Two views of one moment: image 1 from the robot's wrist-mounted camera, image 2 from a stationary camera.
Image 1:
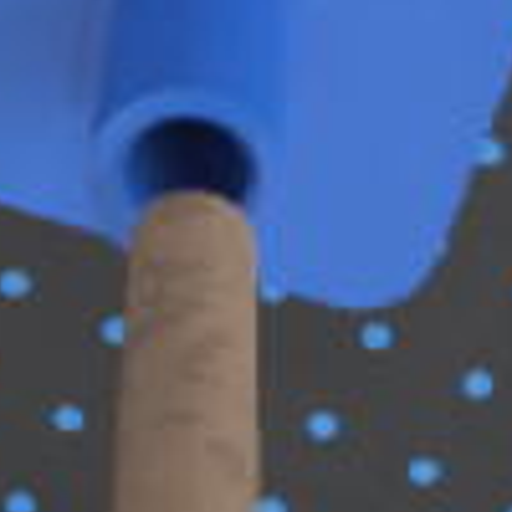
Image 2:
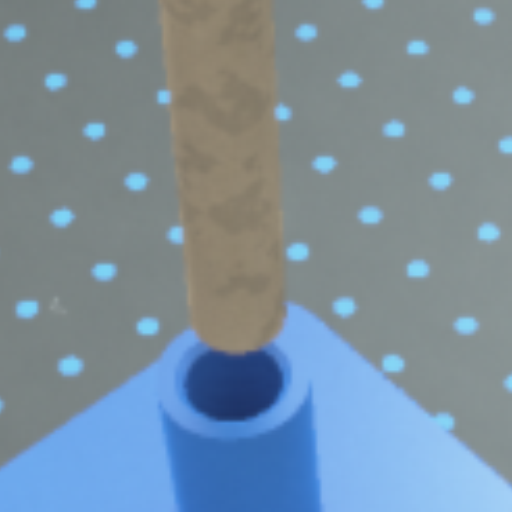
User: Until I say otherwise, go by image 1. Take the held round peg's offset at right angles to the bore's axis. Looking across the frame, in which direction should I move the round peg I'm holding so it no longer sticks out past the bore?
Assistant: To the left.
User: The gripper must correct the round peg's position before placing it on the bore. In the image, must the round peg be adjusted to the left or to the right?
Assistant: To the left
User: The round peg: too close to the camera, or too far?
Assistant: Too far
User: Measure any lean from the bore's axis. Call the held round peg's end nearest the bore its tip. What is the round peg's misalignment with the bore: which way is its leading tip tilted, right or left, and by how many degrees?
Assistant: Left, 2 degrees
